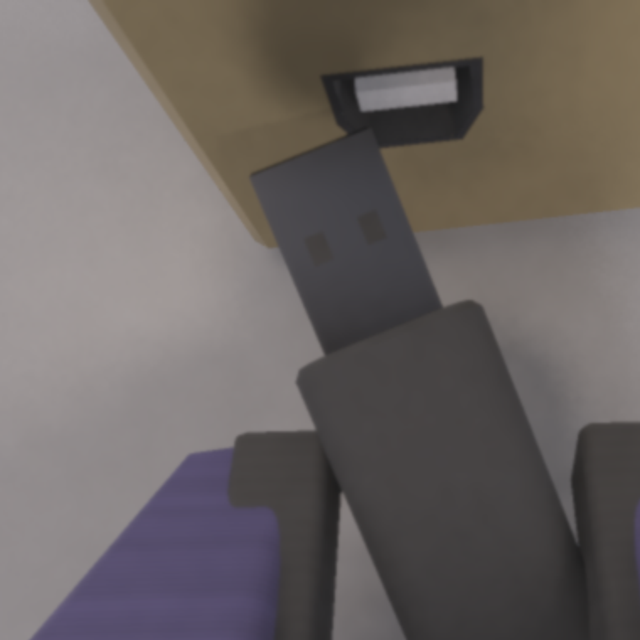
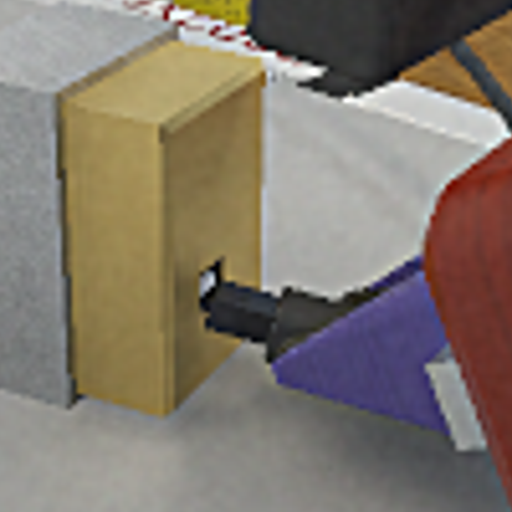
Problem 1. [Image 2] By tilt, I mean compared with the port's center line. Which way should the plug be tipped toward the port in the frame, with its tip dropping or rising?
dropping
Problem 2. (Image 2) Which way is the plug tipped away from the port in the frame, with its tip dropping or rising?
rising
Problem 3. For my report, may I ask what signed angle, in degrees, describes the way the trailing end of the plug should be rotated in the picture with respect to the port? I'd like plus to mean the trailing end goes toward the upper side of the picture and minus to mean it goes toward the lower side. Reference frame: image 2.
+2°
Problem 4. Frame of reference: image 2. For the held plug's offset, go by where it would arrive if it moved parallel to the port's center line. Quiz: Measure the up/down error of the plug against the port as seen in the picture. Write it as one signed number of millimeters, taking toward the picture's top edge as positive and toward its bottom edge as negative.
-3.3 mm
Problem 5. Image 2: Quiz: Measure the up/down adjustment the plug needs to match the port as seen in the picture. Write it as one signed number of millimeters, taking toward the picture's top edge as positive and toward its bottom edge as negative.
+3.3 mm
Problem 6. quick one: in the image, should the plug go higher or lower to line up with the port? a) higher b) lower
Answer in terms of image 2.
a
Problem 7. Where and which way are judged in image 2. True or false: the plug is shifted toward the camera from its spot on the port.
True
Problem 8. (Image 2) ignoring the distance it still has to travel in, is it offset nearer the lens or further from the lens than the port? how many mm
nearer the lens, 5.5 mm
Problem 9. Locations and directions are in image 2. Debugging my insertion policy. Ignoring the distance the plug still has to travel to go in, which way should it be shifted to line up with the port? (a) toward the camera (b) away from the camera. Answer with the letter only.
b
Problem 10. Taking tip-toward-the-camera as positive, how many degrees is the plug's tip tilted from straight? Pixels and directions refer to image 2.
20 degrees
